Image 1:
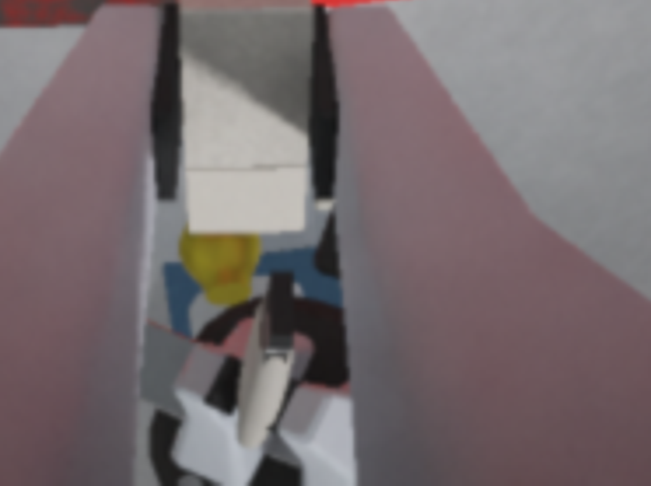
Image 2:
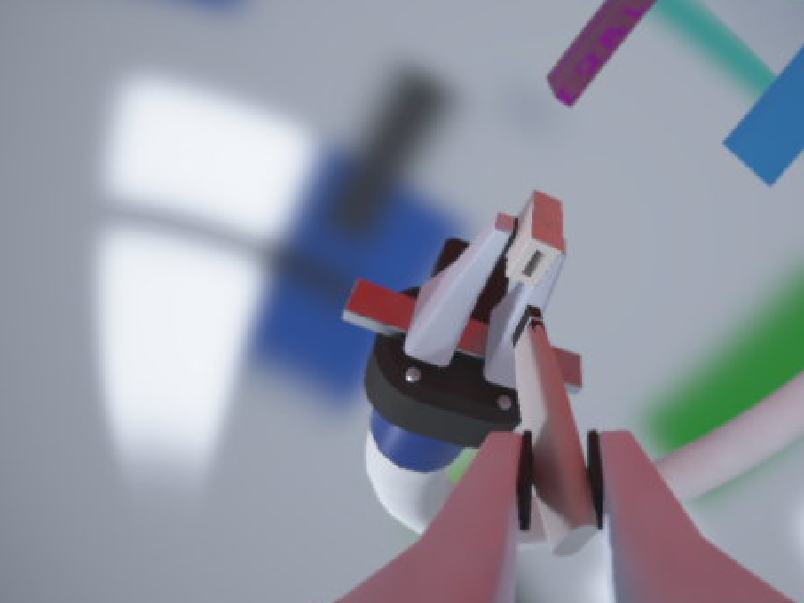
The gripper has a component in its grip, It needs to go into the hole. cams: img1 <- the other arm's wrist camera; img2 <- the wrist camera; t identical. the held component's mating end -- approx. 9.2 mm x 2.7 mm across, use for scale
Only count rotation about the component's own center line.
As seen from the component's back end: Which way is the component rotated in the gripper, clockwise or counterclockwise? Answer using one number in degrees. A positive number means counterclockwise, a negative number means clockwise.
-25.6

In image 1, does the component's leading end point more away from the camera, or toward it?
Toward

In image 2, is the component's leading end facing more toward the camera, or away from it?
Away
